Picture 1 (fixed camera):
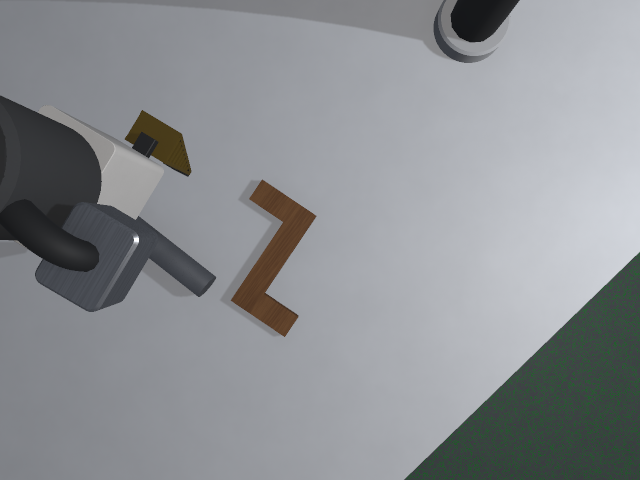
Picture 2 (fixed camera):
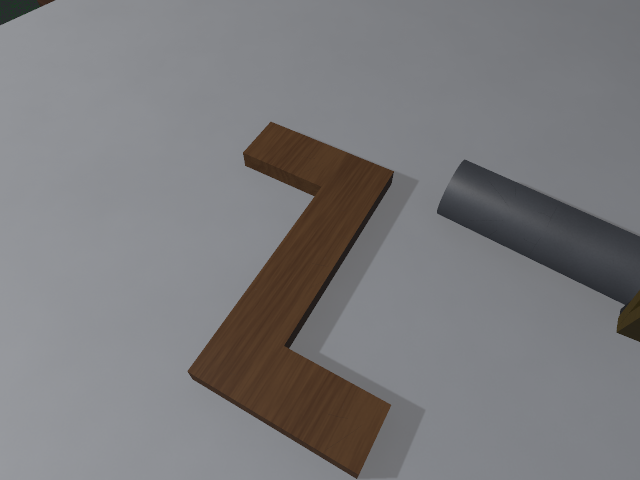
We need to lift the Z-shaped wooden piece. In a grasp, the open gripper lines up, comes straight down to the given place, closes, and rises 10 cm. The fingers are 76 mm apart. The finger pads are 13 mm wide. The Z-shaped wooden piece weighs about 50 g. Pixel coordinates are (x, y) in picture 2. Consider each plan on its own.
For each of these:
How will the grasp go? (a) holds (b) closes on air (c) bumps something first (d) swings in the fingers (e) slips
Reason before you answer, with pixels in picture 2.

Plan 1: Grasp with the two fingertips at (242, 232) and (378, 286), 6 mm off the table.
Way in: clear.
The fingers overlap it by 5 mm from their tips.
Width at the pads: 30 mm
Once gripped, the pads press on it about 5° from head-on.
Weight: about 50 g
Center of mass: (304, 263), 3 mm horizontally from the middle of where it's gripped
The pads can hold that.
Answer: a

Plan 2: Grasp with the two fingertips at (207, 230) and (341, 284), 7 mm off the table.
Way in: clear.
The fingers overlap it by 4 mm from their tips.
Width at the pads: 29 mm
Once gripped, the pads press on it head-on.
Weight: about 50 g
Center of mass: (304, 263), 4 mm horizontally from the middle of where it's gripped
The pads can hold that.
Answer: a

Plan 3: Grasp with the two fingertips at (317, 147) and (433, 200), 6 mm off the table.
Way in: a finger hits the steel rod at (458, 166).
Answer: c

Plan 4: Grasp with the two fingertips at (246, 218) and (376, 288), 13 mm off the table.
Way in: clear.
Between the pads: nothing. They close 2 mm short of it.
Answer: b

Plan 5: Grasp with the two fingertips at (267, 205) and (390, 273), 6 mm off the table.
Way in: clear.
The fingers overlap it by 5 mm from their tips.
Width at the pads: 30 mm
Once gripped, the pads press on it head-on.
Weight: about 50 g
Center of mass: (304, 263), 18 mm horizontally from the middle of where it's gripped
The pads can hold that.
Answer: a

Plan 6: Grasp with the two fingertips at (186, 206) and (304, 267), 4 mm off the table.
Way in: a finger hits the Z-shaped wooden piece at (313, 252).
Answer: c

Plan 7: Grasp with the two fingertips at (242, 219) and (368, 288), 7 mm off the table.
Way in: clear.
The fingers overlap it by 4 mm from their tips.
Width at the pads: 30 mm
Once gripped, the pads press on it head-on.
Weight: about 50 g
Center of mass: (304, 263), 4 mm horizontally from the middle of where it's gripped
The pads can hold that.
Answer: a

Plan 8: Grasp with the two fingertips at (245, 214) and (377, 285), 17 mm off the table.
Way in: clear.
Between the pads: nothing. They close 6 mm short of it.
Answer: b
